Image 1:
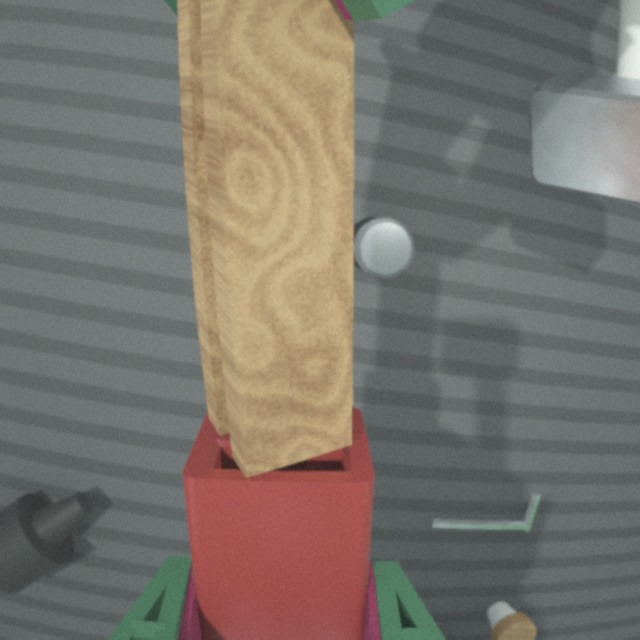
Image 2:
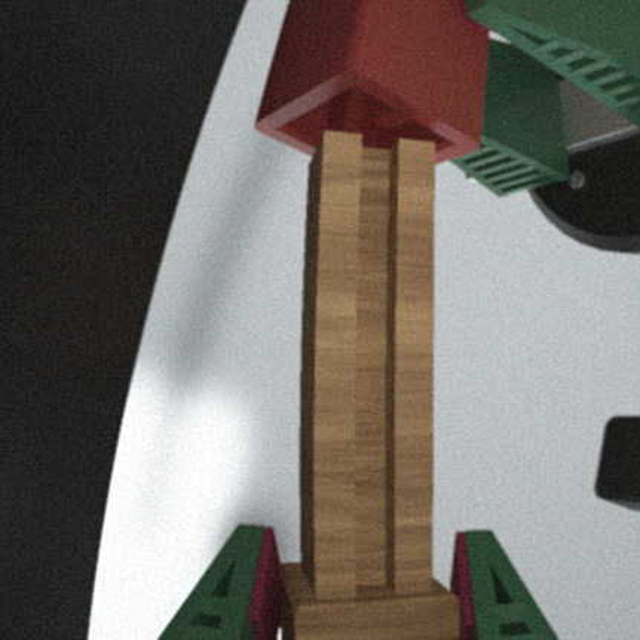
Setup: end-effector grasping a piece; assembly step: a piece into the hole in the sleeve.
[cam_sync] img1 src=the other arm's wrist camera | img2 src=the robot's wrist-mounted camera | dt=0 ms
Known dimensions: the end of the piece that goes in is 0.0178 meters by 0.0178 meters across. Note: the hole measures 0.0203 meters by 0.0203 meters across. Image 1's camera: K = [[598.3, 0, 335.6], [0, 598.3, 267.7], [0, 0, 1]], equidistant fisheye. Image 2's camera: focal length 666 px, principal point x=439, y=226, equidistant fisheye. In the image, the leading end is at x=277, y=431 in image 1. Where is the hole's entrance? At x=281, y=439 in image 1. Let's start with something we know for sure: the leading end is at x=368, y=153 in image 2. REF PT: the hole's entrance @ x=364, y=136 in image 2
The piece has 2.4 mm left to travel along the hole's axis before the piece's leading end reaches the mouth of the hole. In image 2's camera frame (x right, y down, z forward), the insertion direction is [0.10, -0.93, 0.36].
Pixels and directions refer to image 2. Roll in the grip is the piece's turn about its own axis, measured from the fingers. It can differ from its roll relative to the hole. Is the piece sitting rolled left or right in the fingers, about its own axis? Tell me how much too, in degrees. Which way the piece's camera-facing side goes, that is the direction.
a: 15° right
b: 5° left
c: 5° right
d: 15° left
a

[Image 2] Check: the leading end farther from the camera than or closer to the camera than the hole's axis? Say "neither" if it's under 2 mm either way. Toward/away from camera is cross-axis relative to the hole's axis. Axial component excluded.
neither

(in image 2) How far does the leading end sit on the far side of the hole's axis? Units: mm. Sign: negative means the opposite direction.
+1.6

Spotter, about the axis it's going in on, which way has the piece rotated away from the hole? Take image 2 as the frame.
Counterclockwise

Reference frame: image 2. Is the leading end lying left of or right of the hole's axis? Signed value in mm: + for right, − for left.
+1.2

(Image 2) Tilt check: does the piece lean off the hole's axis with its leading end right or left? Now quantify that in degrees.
left, 7°

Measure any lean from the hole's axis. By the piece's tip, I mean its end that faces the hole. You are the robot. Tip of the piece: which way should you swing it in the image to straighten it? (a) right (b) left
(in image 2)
a

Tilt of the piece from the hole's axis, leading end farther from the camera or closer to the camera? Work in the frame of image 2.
closer

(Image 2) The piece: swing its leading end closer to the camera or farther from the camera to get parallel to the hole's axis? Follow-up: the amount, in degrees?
farther, 8°
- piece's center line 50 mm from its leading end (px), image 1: x=262, y=115
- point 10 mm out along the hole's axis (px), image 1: x=281, y=383
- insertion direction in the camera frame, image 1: [-0.02, 0.99, 0.17]
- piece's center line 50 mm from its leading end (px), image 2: x=362, y=457
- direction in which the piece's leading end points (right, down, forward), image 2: [0.00, -0.98, 0.22]
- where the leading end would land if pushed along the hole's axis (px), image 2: x=370, y=141
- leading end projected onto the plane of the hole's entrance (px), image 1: x=277, y=443
